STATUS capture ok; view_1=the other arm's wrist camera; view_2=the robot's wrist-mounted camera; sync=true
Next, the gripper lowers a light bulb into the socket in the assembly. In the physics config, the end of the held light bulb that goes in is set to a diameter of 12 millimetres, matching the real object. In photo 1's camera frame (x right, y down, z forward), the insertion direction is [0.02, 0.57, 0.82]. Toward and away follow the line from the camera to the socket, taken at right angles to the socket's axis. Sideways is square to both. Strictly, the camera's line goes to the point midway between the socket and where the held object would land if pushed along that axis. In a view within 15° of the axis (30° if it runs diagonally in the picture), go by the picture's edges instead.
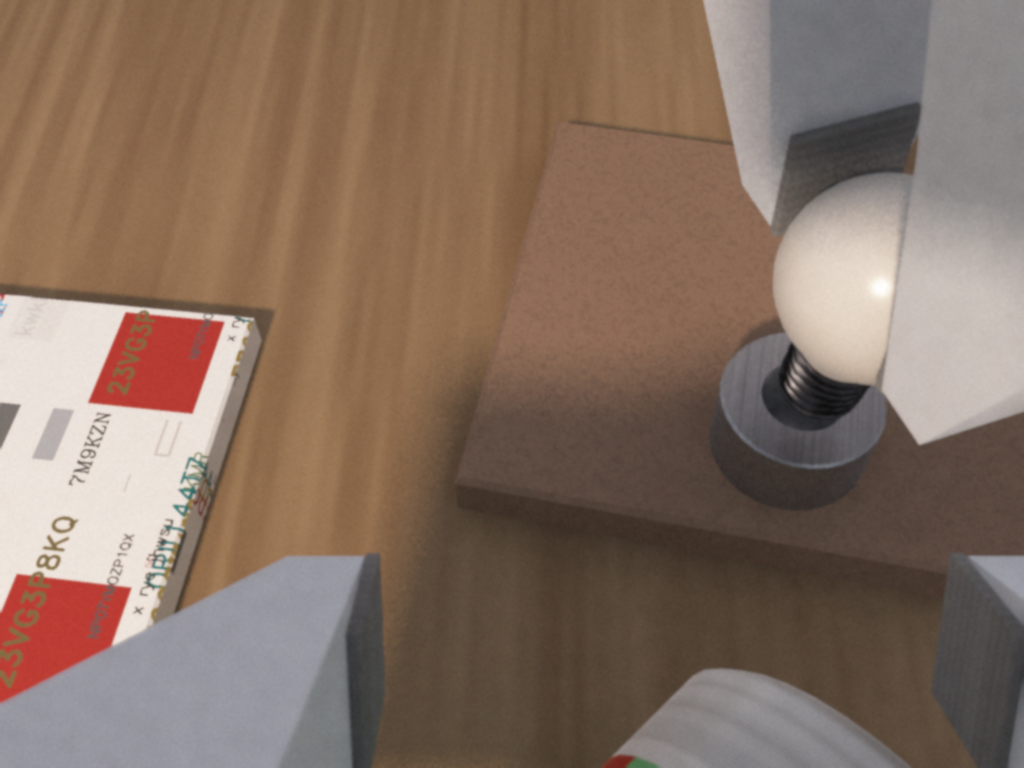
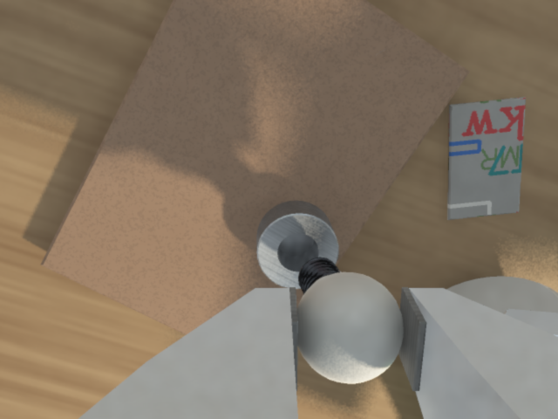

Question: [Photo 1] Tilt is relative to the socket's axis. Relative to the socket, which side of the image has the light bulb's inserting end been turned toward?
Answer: Left

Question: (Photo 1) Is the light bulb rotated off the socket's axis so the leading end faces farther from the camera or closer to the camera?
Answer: farther

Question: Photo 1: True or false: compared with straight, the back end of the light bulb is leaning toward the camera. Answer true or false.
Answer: true

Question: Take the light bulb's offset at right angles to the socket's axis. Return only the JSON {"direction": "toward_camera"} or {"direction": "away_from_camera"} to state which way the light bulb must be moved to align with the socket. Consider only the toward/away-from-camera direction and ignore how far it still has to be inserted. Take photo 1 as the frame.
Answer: {"direction": "away_from_camera"}

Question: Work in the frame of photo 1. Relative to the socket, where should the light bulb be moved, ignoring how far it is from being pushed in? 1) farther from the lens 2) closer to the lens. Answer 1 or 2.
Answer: 1

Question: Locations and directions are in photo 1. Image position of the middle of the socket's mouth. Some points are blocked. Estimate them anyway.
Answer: [803, 395]

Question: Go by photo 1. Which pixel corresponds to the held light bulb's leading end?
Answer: [819, 383]

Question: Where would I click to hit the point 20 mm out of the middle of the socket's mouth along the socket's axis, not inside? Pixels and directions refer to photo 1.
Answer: [832, 312]

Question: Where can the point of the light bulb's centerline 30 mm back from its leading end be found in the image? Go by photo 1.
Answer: [890, 264]

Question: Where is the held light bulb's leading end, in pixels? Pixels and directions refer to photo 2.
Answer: [317, 275]

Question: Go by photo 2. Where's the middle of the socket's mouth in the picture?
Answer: [298, 252]

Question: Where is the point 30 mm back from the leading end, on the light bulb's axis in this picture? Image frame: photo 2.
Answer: [352, 334]

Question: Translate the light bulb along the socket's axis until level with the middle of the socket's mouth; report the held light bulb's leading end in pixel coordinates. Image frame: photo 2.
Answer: [313, 259]

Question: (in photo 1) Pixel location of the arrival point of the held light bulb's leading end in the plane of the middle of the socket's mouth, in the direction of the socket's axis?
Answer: [803, 425]

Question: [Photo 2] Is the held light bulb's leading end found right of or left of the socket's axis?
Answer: right

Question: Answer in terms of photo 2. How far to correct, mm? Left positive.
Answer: 4.0 mm

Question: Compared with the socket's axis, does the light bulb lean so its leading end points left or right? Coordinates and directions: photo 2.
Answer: left
